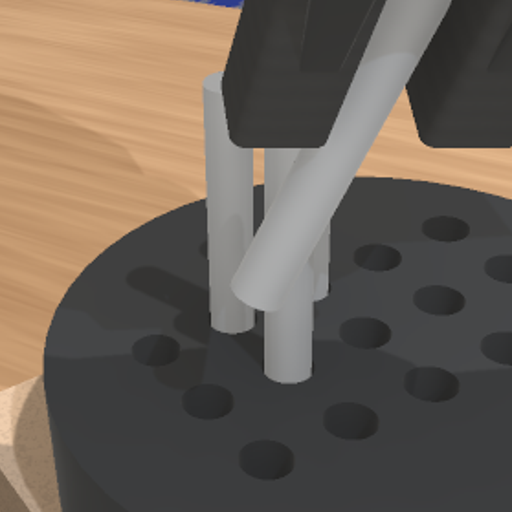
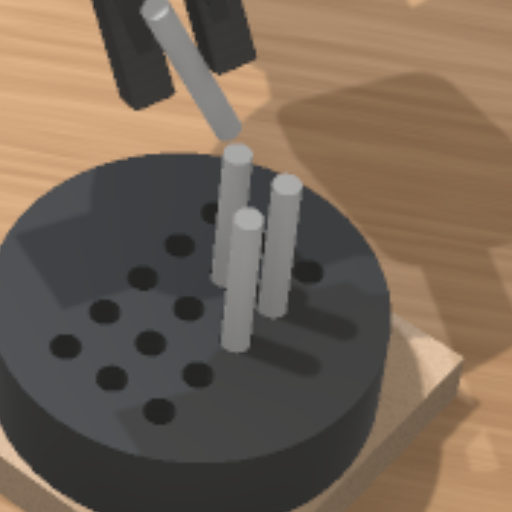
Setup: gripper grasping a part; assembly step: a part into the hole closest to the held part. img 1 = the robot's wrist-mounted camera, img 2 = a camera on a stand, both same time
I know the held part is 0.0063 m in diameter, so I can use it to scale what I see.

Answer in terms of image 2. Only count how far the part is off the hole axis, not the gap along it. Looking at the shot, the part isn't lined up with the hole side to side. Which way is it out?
Right
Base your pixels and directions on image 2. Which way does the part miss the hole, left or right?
right
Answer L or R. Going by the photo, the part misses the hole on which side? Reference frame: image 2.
R
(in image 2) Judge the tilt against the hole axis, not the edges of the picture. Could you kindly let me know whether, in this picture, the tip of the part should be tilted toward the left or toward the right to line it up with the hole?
The tip should be tilted toward the left.
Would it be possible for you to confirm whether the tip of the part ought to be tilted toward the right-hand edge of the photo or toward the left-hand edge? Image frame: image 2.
It ought to be tilted toward the left-hand edge.
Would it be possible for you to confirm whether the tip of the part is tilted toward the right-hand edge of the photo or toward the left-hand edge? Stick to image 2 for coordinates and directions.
It is tilted toward the right-hand edge.
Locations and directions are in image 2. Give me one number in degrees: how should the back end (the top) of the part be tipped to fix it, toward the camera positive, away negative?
-14°
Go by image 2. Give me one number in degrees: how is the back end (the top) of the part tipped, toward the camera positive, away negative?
+14°
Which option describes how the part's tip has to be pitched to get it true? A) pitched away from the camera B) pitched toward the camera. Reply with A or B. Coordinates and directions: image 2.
B
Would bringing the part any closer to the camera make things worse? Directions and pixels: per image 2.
No
